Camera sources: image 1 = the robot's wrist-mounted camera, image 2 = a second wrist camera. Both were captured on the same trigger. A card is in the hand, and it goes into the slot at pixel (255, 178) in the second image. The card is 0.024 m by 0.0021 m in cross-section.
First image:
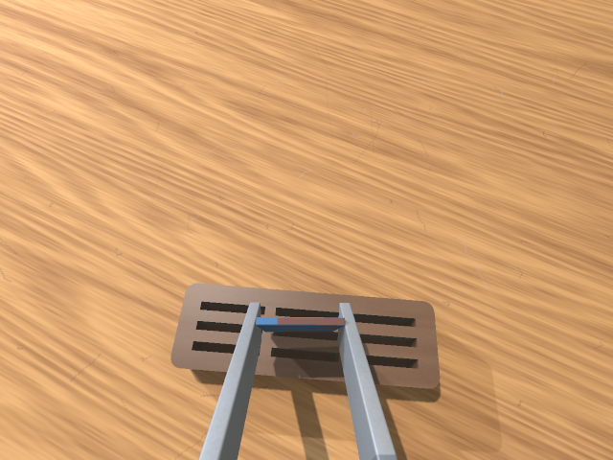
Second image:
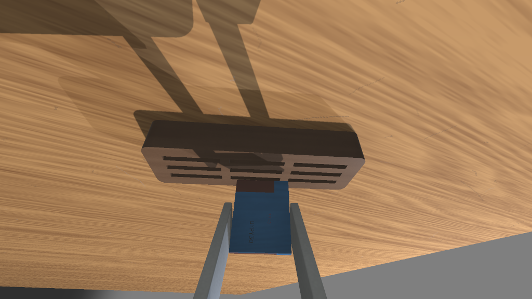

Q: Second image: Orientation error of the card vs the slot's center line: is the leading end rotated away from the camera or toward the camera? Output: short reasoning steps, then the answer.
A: Leading end at [262, 181]
30 mm back along its center line: [260, 248]
If it were straight, that would be at [262, 248]
The difference has a component of 0.6 px toward the camera
At about 0.63 px/mm, that's 0.6 / 0.63 = 1.0 mm
Its tail end leans asin(1.0 / 30) = 2° that way, so its leading end points away from the camera
Answer: away
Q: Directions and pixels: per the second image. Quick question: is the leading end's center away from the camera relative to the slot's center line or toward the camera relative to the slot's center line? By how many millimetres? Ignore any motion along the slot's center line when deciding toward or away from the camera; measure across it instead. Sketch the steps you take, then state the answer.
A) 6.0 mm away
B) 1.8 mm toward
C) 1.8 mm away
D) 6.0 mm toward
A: Leading end at [262, 181], slot at [255, 178]
Gap along the axis ≈ 4.8 mm
Pushed straight in, it lands at [262, 172]
Its miss has a component of 6.1 px toward the camera
Scale that way ≈ 1.02 px/mm
Offset = 6.1 / 1.02 = 6.0 mm
Answer: D
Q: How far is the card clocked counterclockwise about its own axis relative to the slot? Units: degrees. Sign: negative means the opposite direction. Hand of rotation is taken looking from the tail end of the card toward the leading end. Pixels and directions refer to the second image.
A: 4
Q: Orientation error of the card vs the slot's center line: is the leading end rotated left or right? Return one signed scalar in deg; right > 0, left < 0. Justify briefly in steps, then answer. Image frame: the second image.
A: Leading end at [262, 181]
30 mm back along its center line: [260, 248]
If it were straight, that would be at [262, 248]
The difference has a component of 1.8 px left
At about 2.55 px/mm, that's 1.8 / 2.55 = 0.7 mm
Its tail end leans asin(0.7 / 30) = 1° that way, so its leading end points right
Answer: 1
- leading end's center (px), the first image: [298, 329]
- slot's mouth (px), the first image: [307, 314]
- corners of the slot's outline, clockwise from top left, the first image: [276, 307], [340, 312], [340, 320], [275, 315]
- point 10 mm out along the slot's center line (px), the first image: [308, 310]
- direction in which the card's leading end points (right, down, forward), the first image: [-0.04, 0.36, 0.93]
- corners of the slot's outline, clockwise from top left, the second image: [230, 176], [280, 178], [279, 181], [230, 179]
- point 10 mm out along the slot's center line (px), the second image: [254, 197]
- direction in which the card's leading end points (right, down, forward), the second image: [0.02, -0.78, 0.62]
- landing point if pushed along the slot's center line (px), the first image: [298, 330]
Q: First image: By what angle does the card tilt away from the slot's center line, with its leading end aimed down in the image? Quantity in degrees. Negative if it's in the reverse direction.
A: -2
